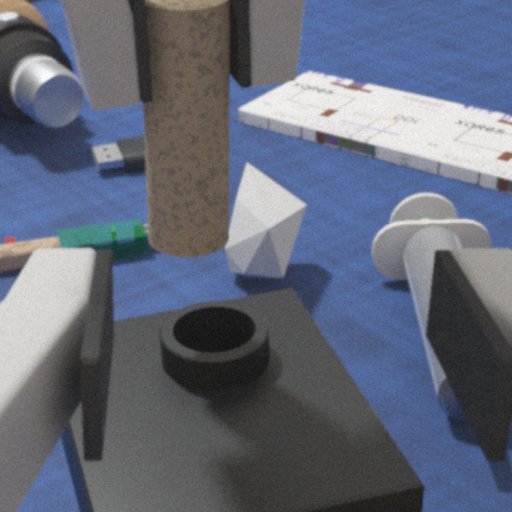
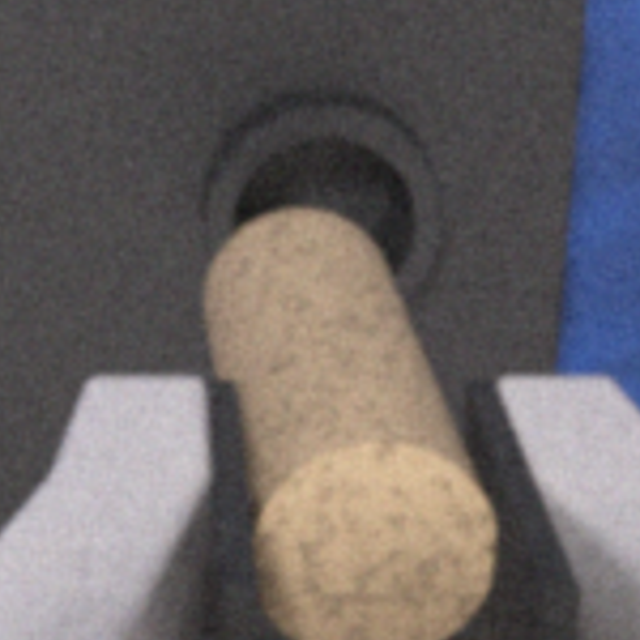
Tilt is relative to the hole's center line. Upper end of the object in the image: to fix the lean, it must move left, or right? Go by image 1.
left
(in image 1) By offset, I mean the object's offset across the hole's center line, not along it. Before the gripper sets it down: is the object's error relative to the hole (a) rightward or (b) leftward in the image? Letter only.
b
